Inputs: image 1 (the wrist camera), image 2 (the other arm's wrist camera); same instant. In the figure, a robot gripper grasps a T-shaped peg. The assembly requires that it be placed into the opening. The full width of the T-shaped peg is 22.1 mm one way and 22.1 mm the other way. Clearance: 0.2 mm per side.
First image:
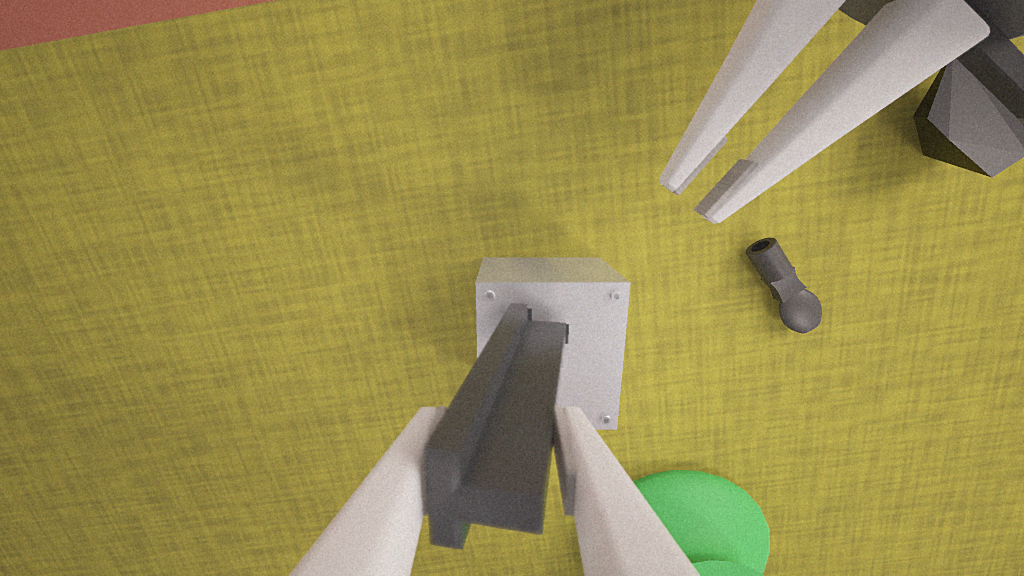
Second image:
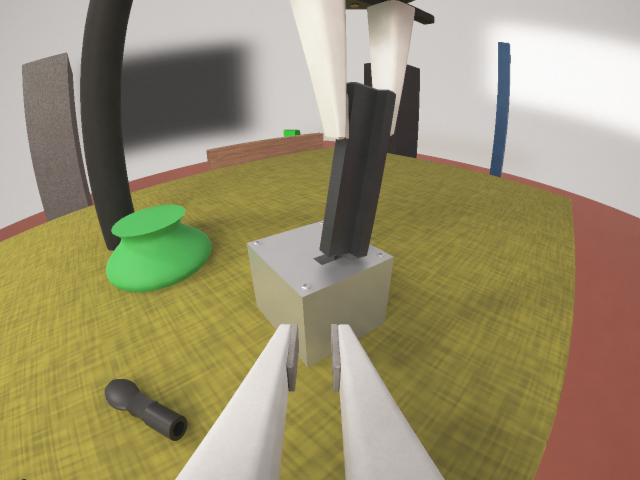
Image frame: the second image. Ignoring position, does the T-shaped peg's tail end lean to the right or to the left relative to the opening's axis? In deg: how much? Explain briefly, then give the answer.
Tip at (339, 252)
50 mm back along its center line: (354, 163)
If it were straight, that would be at (340, 164)
The difference has a component of 14.6 px to the right
At about 1.97 px/mm, that's 14.6 / 1.97 = 7.4 mm
Its tail end leans asin(7.4 / 50) = 9° that way, so its tip points to the left
Answer: Right, 9 deg

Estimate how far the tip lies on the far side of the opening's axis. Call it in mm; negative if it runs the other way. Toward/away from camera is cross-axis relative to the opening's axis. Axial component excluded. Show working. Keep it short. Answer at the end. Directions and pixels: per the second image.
The second image: tip at (339, 252), opening at (333, 255)
The first image: tip at (538, 329), opening at (541, 334)
Let g be the gap along the axis, d the offset away from the second image's camera, and s the offset to the right in the second image
s ≈ 3.3 mm
In the second image it looks 1.9 mm out along the axis: 0.87 g + 0.5 d - 0.01 s = 1.9
In the first image it looks -1.0 mm across the axis (right is positive): -0.78 d - 0.63 s = -1.0
Solving: g = 3.0 mm, d = -1.4 mm
Answer: -1.4

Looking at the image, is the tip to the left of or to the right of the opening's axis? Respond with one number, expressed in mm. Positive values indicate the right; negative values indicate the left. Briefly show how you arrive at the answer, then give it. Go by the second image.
Tip at (339, 252), opening at (333, 255)
Gap along the axis ≈ 3.0 mm
Pushed straight in, it lands at (339, 257)
Its miss has a component of 5.7 px to the right
Scale that way ≈ 1.75 px/mm
Offset = 5.7 / 1.75 = 3.3 mm
Answer: 3.3

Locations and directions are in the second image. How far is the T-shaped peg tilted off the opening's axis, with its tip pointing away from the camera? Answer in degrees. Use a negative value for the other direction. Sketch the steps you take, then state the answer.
If it were straight, the T-shaped peg would be seen about 61° from end-on
It's seen about 68° from end-on
Its tail end leans 68 - 61 = 7° further from the camera, so its tip points nearer to the camera
Answer: -7
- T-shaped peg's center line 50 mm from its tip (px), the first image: (518, 394)
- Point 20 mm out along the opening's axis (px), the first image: (546, 355)
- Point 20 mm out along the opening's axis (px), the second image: (333, 223)
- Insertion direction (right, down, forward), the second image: [0.02, 0.89, 0.45]
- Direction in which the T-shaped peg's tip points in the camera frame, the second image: [-0.14, 0.93, 0.35]
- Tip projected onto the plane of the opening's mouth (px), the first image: (537, 327)

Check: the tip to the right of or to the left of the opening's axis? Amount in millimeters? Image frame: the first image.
Left, 1.0 mm

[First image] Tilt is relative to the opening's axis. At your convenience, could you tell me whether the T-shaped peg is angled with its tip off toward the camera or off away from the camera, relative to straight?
Away

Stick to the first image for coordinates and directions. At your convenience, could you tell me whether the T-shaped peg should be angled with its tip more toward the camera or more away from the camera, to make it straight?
Toward

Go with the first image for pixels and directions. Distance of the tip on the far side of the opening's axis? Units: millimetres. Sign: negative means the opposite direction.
-3.4
